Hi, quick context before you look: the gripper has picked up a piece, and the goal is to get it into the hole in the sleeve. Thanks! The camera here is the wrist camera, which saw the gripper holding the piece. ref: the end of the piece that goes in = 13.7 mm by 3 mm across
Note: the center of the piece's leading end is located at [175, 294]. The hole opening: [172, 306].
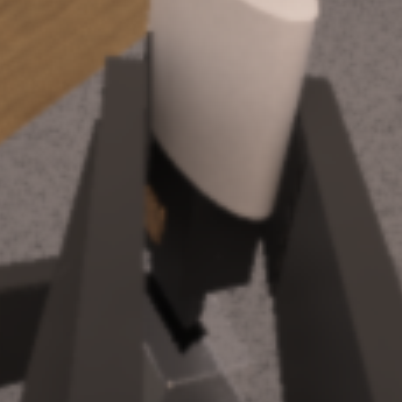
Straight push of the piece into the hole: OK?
Yes. It's lined up and straight, so slide it straight in.

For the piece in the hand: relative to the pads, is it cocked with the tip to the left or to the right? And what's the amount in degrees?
0 degrees
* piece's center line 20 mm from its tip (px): [194, 184]
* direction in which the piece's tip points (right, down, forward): [-0.11, 0.84, 0.53]
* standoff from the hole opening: 2.5 mm
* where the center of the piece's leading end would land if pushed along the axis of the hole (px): [173, 307]
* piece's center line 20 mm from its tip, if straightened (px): [195, 183]
